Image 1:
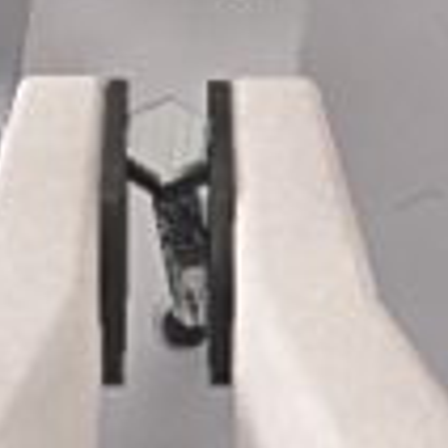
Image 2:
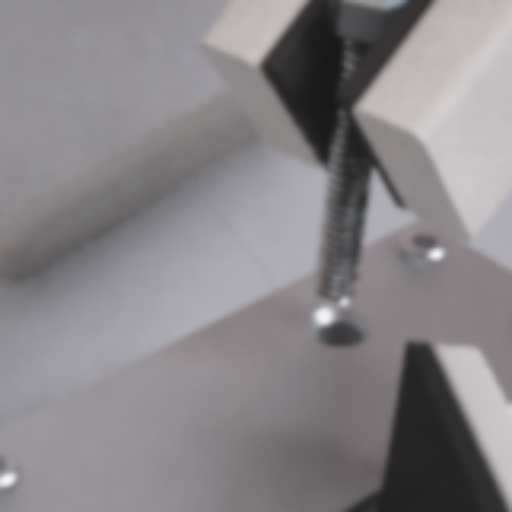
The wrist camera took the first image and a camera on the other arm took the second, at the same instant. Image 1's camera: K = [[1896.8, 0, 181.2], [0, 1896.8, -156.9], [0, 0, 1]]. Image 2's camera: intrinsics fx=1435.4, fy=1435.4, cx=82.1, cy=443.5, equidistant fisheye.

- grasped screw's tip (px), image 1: [195, 305]
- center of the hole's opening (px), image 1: [186, 322]
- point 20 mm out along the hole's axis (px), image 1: [188, 225]
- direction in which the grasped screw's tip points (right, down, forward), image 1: [0.08, 0.58, 0.81]
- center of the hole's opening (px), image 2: [339, 327]
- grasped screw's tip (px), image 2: [334, 293]
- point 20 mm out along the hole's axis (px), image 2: [348, 141]
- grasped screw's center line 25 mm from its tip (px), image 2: [364, 58]
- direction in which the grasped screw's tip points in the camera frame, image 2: [0.00, 0.71, 0.71]
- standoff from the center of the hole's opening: 3.5 mm
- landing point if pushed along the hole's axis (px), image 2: [332, 323]
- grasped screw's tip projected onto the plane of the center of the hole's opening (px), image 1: [195, 321]
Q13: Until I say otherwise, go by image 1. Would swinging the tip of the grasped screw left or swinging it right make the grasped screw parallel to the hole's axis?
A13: left
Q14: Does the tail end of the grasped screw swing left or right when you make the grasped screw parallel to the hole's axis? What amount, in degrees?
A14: right, 5 degrees
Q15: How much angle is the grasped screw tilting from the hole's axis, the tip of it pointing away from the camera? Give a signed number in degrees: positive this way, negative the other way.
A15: 0
